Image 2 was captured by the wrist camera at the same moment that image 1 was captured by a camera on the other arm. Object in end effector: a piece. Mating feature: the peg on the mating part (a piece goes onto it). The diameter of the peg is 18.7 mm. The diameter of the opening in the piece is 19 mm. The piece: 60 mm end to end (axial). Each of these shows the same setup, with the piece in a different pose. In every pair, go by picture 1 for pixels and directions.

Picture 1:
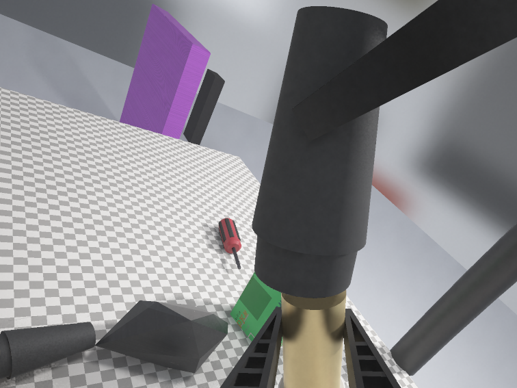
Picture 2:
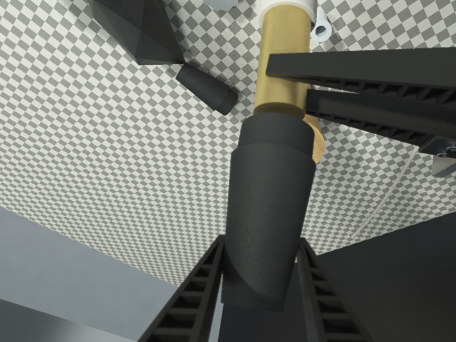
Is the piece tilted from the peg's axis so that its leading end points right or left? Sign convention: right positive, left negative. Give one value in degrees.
-8
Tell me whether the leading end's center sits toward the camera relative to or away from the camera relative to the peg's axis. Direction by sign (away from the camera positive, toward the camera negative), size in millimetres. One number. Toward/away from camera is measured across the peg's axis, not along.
0.2
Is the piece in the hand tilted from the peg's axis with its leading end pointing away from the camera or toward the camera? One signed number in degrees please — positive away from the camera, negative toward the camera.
-3
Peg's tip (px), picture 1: (313, 290)

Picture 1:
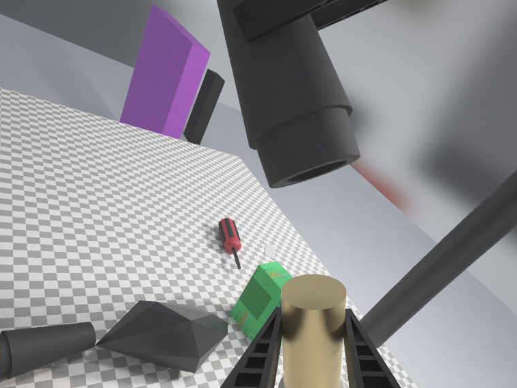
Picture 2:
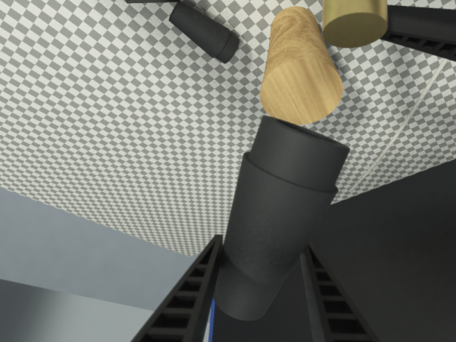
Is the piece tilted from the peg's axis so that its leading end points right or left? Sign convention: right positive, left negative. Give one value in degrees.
20
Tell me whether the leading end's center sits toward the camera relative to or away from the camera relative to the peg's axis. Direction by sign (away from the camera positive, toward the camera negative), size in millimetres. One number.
13.5
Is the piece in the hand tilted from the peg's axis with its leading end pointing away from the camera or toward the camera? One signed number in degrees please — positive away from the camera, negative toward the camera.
-20
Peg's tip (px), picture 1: (313, 290)

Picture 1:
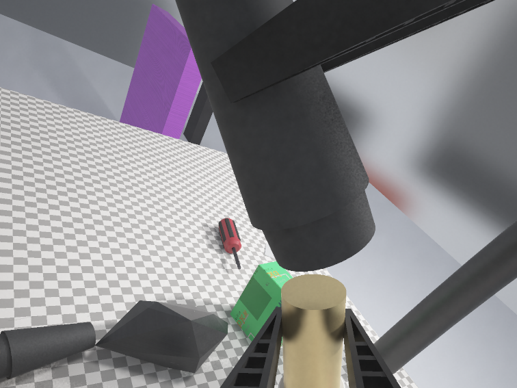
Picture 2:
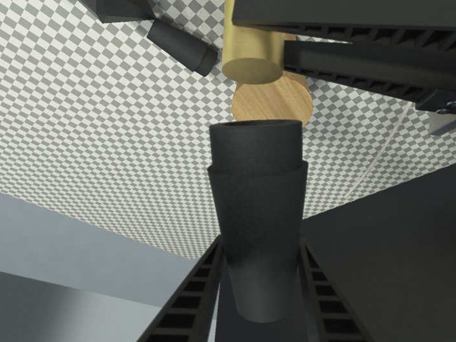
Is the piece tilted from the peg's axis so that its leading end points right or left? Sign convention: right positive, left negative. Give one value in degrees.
20
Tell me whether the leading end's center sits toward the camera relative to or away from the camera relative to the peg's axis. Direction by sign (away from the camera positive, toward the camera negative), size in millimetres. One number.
-1.8
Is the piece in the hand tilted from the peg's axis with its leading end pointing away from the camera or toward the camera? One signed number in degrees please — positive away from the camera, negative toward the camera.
3
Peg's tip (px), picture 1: (313, 290)

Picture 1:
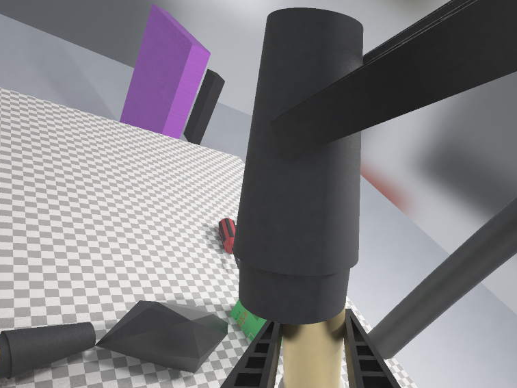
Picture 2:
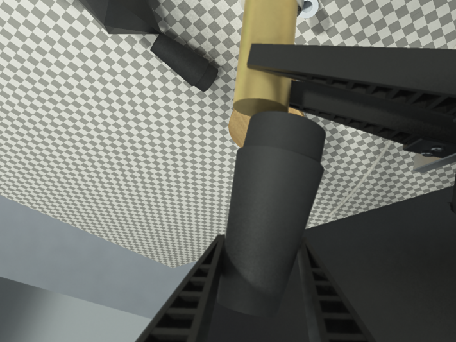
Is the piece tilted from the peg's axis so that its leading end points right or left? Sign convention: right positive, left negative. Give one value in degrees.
-5
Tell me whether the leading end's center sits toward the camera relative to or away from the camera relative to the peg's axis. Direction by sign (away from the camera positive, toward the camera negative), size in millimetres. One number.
-9.5
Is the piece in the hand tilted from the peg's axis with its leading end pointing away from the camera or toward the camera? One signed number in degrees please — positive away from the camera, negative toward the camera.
-7
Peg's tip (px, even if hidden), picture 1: (313, 290)
